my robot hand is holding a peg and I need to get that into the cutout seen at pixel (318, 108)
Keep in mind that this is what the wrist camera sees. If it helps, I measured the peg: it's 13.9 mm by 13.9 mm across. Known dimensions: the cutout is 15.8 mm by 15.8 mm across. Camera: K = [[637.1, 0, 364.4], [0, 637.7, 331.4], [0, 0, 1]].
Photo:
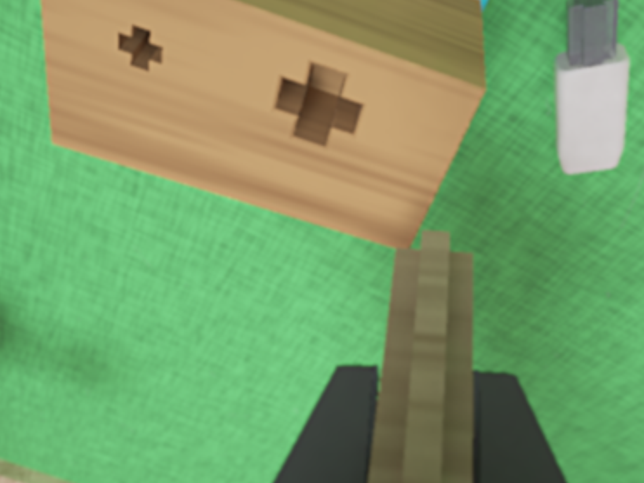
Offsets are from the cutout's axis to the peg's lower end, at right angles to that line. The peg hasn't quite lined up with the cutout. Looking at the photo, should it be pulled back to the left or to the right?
It should be pulled back to the left.

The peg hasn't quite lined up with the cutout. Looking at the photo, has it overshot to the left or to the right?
It has overshot to the right.

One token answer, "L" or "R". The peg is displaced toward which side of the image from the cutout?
R

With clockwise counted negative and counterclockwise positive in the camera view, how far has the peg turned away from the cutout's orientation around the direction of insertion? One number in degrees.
+17.3°

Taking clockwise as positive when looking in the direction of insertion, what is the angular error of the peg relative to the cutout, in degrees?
-17.3°

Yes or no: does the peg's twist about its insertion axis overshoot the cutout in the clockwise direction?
No

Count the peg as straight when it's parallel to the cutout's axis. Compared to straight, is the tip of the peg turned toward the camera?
Yes

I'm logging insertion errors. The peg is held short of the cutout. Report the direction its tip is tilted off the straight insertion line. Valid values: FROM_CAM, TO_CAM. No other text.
TO_CAM

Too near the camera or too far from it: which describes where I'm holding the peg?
Too far from it.

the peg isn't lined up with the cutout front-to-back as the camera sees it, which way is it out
back, away from the camera

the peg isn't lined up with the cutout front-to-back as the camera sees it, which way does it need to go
forward, toward the camera
